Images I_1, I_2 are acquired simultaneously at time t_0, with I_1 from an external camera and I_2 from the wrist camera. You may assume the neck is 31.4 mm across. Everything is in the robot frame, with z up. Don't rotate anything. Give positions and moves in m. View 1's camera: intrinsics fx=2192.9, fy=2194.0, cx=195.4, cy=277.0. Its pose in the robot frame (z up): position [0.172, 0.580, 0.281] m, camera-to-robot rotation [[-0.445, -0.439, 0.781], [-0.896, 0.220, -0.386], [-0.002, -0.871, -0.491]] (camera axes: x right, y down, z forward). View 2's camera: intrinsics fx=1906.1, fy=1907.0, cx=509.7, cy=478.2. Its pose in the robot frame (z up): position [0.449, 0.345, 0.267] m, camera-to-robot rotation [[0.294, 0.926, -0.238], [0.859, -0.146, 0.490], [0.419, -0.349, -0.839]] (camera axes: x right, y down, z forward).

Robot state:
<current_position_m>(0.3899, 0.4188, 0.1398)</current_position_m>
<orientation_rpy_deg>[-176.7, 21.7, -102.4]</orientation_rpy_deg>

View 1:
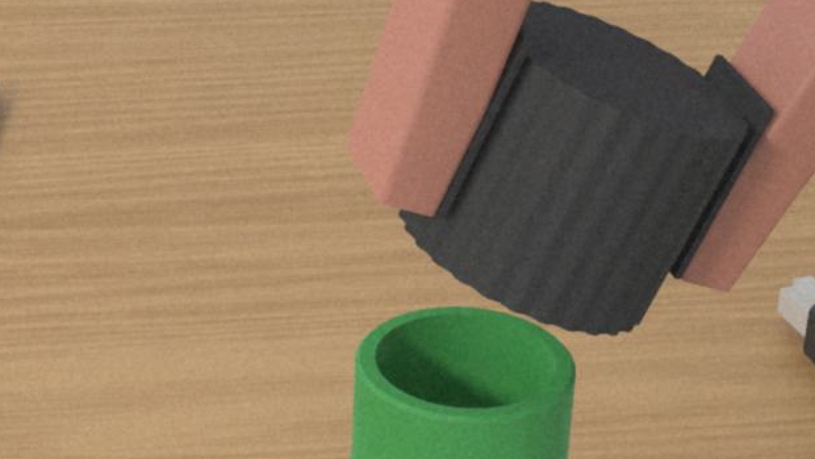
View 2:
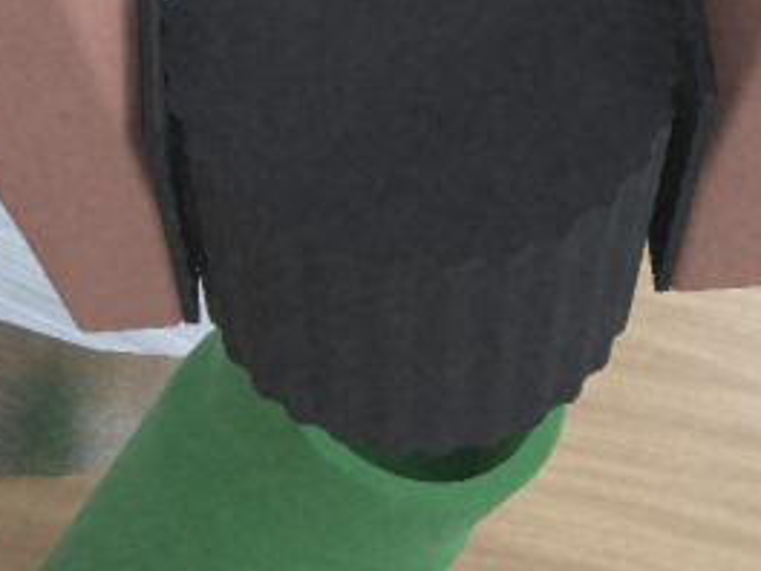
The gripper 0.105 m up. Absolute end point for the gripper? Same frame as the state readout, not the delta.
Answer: (0.3899, 0.4188, 0.2448)
